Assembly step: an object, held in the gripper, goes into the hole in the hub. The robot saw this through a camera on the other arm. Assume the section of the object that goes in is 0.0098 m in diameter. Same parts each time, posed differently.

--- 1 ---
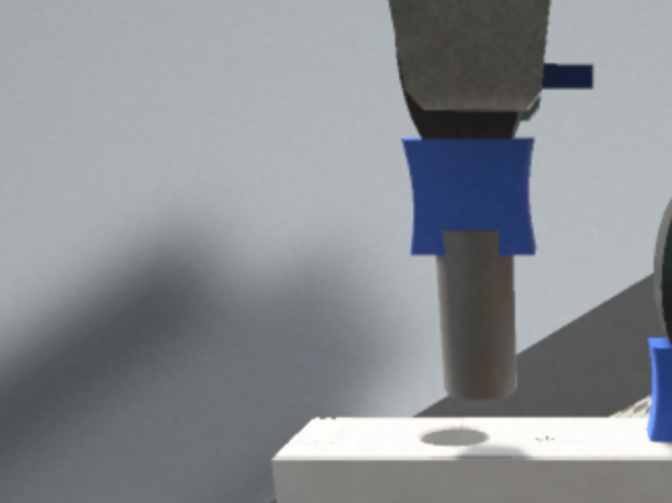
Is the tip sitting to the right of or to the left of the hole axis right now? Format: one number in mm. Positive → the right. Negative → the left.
3.7
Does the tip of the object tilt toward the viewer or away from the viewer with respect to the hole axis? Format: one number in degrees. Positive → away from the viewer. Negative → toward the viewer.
4

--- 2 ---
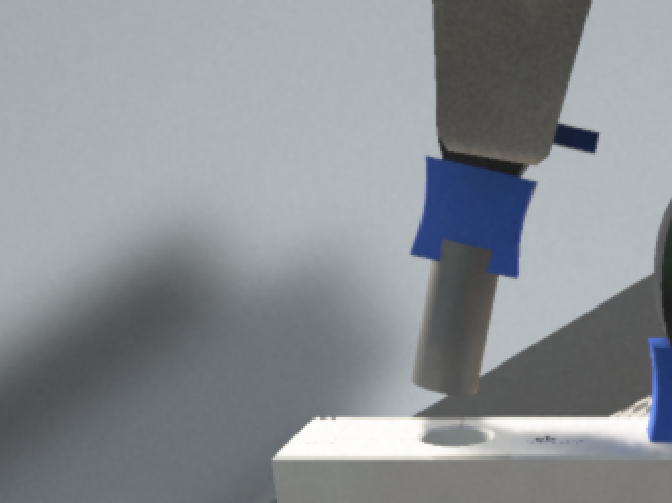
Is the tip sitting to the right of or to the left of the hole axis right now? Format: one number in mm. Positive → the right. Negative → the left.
-1.3
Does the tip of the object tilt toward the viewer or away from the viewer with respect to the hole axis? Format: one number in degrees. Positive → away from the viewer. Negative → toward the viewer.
0
